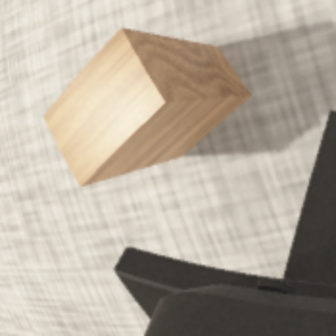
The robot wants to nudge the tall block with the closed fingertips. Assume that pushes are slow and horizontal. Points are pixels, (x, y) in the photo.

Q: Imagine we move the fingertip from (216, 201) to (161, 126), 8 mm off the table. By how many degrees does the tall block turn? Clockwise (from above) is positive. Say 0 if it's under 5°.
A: 39
